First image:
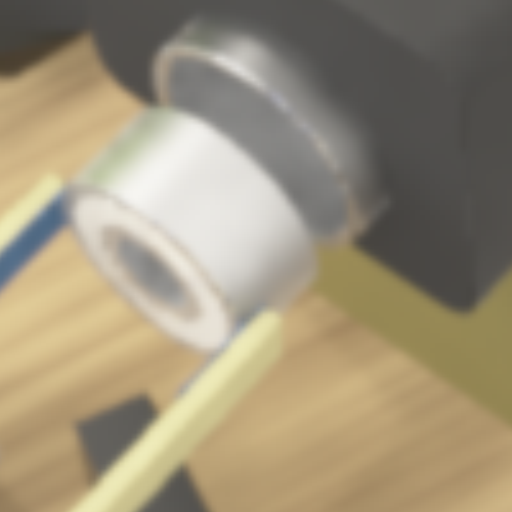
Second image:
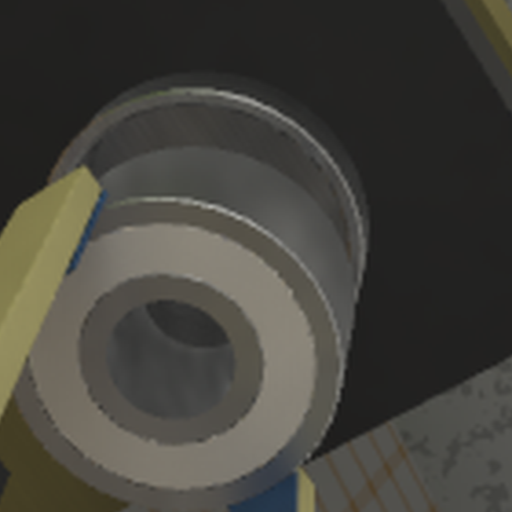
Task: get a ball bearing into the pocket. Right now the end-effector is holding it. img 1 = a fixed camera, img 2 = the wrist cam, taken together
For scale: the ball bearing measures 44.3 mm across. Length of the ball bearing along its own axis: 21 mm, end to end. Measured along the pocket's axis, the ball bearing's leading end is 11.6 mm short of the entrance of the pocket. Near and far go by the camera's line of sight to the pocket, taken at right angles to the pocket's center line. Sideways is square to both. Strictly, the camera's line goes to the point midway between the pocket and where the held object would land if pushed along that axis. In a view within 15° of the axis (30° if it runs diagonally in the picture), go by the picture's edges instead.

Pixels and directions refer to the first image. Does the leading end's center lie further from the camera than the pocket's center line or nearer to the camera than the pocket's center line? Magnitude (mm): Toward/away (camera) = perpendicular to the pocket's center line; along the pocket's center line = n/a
nearer, 2.2 mm
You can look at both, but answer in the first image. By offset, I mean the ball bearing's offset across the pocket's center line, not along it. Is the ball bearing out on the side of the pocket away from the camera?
No
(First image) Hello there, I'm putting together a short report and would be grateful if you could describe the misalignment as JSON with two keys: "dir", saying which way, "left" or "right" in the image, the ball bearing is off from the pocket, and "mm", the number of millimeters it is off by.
{"dir": "right", "mm": 2.3}
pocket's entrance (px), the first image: x=254, y=149
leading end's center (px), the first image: x=225, y=197
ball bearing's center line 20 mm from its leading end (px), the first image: x=153, y=271
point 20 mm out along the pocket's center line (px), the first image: x=183, y=222
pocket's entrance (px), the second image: x=199, y=248
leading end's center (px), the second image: x=200, y=294
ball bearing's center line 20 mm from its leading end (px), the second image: x=171, y=358
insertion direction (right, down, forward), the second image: [0.09, -0.25, 0.96]
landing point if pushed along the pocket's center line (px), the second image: x=215, y=262
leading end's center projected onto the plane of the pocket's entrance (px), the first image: x=266, y=155
